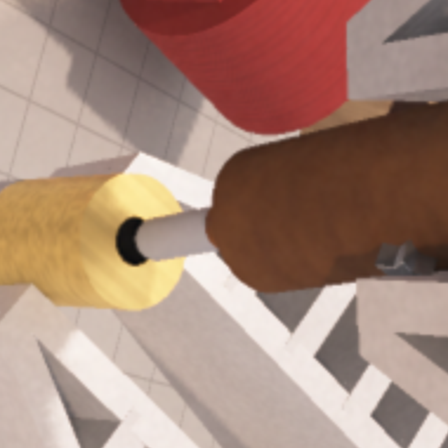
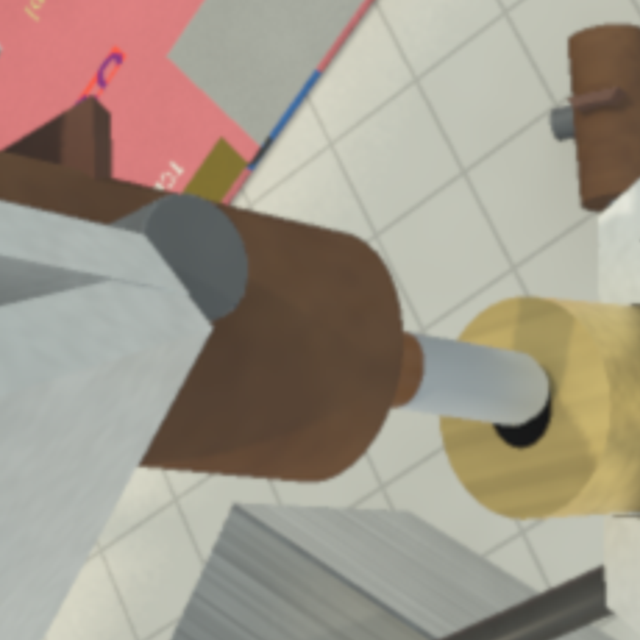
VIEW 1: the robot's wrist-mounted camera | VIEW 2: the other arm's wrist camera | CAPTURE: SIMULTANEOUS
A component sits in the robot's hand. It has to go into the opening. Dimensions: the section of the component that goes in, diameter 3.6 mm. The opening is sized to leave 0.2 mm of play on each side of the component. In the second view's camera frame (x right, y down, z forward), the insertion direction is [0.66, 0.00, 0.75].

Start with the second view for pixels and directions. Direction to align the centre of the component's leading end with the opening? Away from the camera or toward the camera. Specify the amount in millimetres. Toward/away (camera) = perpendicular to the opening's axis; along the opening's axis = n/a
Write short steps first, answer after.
The second view: leading end at [528, 390], opening at [520, 407]
The first view: leading end at [148, 240], opening at [135, 241]
Let g be the gap along the axis, d the offset away from the second view's camera, and s the offset downward in the second view
s ≈ -0.8 mm
In the second view it looks -0.4 mm out along the axis: 0.64 g + 0.77 d + 0.01 s = -0.4
In the first view it looks 1.1 mm out along the axis: 0.62 g - 0.53 d - 0.57 s = 1.1
Solving: g = 0.4 mm, d = -0.8 mm
Answer: Away, 0.8 mm
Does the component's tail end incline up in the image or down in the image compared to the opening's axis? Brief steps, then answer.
Leading end at [528, 390]
10 mm back along its center line: [375, 365]
If it were straight, that would be at [384, 387]
The difference has a component of 21.7 px up in the image
At about 22.44 px/mm, that's 21.7 / 22.44 = 1.0 mm
Its tail end leans asin(1.0 / 10) = 6° that way, so its leading end points down in the image
Answer: Up
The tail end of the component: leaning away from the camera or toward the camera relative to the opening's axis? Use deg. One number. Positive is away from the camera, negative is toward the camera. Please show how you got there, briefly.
Leading end at [528, 390]
10 mm back along its center line: [375, 365]
If it were straight, that would be at [384, 387]
The difference has a component of 10.7 px away from the camera
At about 15.91 px/mm, that's 10.7 / 15.91 = 0.7 mm
Its tail end leans asin(0.7 / 10) = 4° that way, so its leading end points toward the camera
Answer: 4
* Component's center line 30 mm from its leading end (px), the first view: [444, 186]
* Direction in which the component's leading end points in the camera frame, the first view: [-0.69, 0.14, 0.71]
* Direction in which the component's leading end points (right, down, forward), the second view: [0.71, 0.10, 0.70]
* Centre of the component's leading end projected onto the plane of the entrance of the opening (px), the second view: [532, 390]
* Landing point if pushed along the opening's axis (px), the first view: [146, 240]
